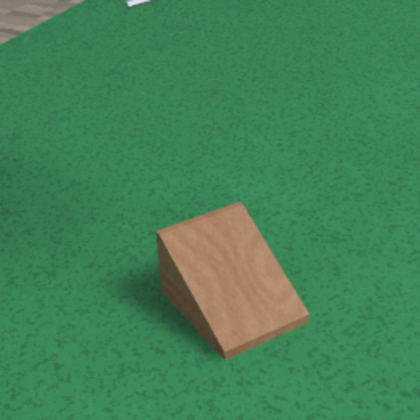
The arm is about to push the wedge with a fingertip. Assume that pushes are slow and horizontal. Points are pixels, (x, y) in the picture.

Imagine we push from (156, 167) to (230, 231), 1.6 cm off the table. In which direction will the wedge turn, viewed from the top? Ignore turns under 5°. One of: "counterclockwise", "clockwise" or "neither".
clockwise
